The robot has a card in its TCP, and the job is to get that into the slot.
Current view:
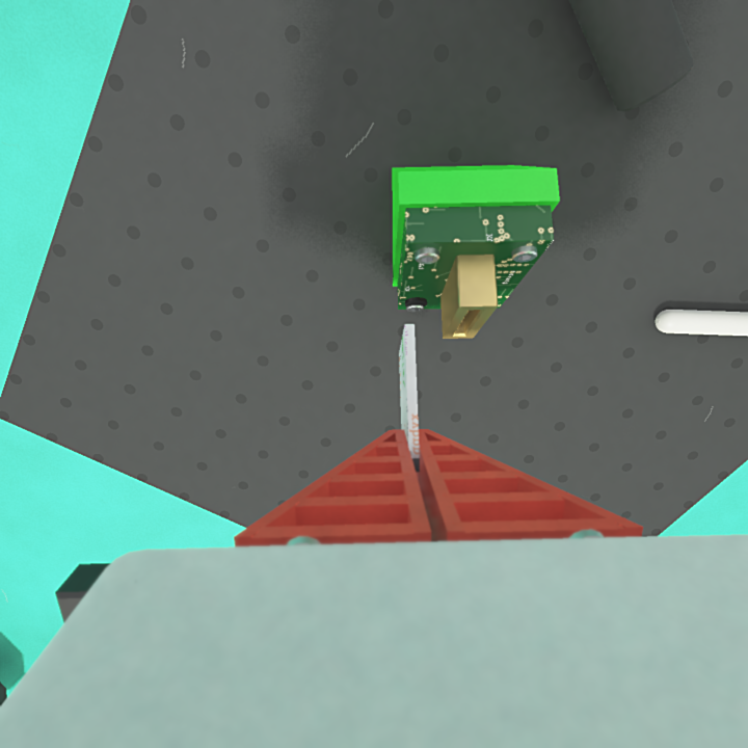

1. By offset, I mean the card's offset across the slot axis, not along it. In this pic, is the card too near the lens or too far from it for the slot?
Too near
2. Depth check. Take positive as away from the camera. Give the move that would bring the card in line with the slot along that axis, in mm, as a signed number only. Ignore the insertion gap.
+19.5
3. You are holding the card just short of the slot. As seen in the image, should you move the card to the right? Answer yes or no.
Yes
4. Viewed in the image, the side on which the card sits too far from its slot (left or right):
Left
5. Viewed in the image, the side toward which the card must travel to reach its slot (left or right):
Right
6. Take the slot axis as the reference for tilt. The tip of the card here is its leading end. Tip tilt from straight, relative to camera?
2° away from the camera.
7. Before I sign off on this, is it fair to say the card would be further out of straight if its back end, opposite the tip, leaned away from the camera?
No
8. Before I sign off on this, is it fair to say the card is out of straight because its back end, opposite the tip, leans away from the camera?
No
